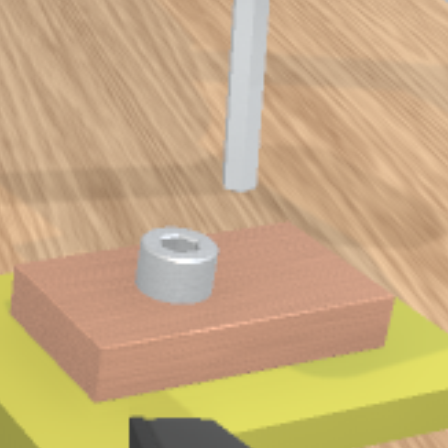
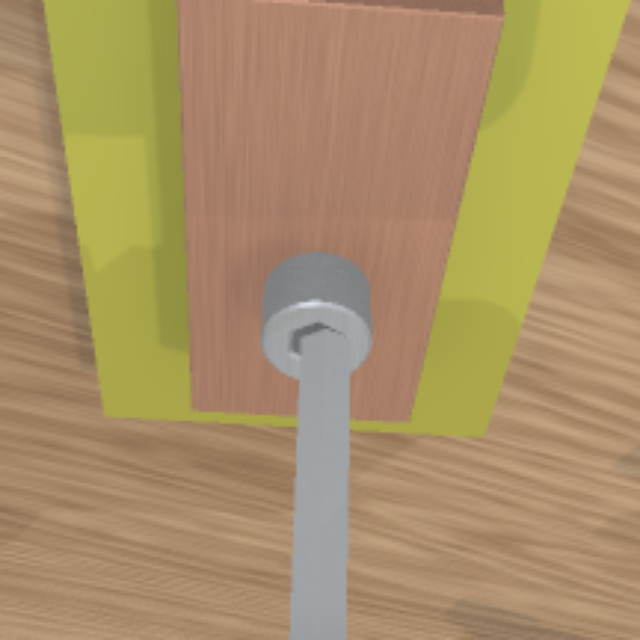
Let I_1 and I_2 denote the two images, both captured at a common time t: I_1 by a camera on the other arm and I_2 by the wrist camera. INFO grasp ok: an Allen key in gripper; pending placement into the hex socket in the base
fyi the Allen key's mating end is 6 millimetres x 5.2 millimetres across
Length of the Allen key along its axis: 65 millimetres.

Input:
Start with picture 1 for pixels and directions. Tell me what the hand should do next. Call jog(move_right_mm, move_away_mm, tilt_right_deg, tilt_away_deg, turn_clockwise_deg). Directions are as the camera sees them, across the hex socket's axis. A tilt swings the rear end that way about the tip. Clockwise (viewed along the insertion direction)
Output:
jog(-8.2, -5.8, 5, 3, 4)
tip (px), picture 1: [238, 185]
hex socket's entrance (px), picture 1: [179, 243]
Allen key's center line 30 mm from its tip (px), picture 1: [250, 18]
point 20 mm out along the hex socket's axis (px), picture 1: [195, 134]
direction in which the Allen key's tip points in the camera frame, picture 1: [0.06, 0.88, 0.47]
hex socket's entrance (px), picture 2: [316, 345]
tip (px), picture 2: [325, 344]
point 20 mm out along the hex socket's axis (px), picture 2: [314, 482]
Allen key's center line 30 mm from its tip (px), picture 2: [318, 601]
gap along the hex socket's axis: 9.5 mm
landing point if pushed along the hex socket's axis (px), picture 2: [326, 279]
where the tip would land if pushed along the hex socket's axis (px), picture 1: [230, 236]
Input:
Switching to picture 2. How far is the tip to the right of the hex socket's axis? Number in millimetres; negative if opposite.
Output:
1.1
